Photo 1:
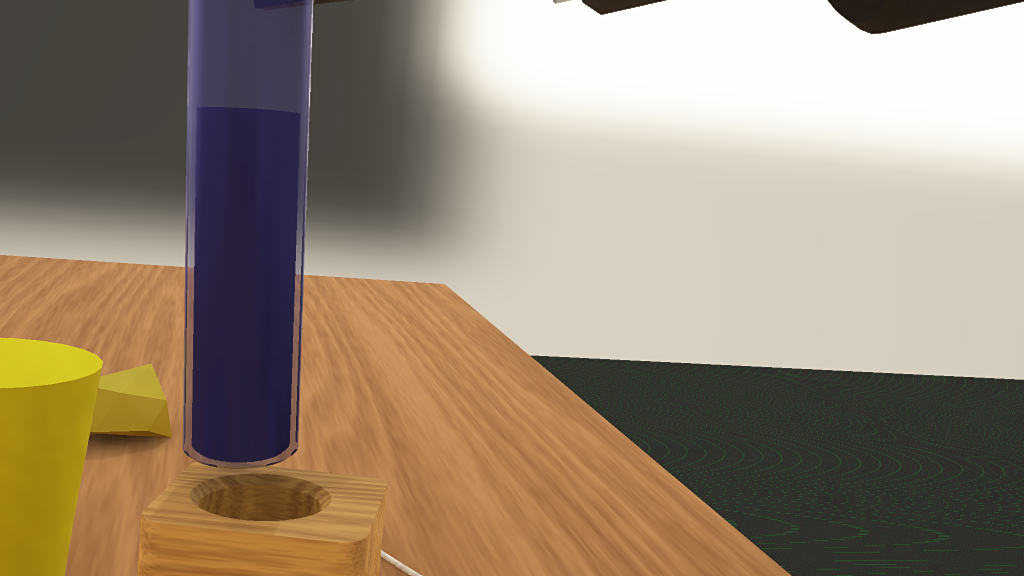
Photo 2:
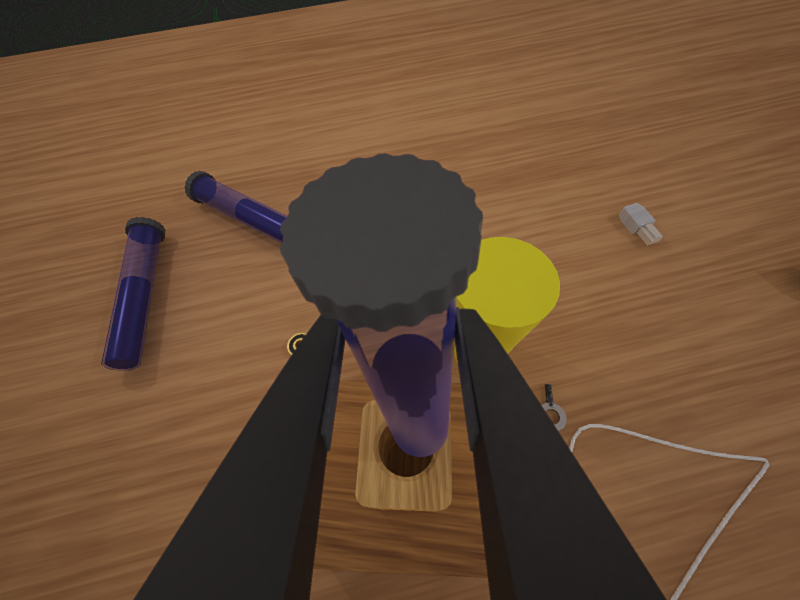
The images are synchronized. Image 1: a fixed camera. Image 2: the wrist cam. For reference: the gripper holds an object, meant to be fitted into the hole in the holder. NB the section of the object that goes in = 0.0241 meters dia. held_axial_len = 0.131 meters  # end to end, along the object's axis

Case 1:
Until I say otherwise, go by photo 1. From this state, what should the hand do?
Swing the object's rear end 3° right and 2° farther from the camera, pivoting on its tip. Move the object 0.49 cm right and 0.75 cm closer to the camera. Then push it straight in.
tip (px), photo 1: (241, 450)
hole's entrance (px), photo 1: (261, 496)
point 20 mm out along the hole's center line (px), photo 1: (268, 403)
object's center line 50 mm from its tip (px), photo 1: (246, 220)
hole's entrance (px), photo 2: (406, 445)
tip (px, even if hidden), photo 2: (420, 428)
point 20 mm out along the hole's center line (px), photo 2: (404, 437)
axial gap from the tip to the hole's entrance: 0.73 cm
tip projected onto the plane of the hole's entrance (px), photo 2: (420, 431)
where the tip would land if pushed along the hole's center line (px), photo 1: (238, 483)
